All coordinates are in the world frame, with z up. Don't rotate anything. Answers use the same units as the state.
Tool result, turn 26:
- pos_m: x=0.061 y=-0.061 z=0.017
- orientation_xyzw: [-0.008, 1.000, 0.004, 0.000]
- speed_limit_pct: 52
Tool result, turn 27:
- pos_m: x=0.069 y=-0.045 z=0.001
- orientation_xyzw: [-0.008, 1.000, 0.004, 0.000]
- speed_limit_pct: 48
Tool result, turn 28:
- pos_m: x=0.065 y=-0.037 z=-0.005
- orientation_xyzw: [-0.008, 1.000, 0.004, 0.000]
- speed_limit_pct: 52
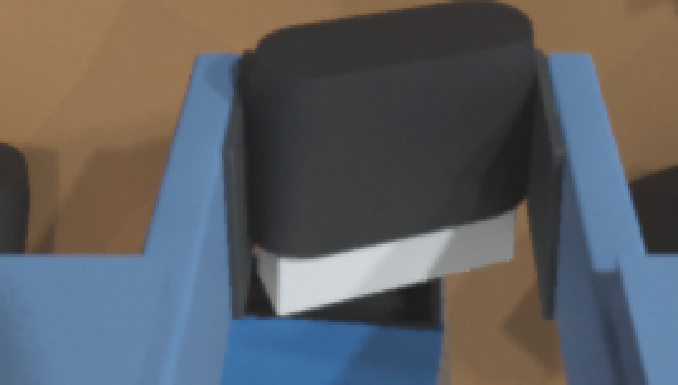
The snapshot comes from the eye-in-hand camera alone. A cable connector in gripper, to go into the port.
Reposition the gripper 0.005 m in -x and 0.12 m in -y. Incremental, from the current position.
x=-0.005 y=-0.120 z=0.000
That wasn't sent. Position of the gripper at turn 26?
x=0.061 y=-0.061 z=0.017
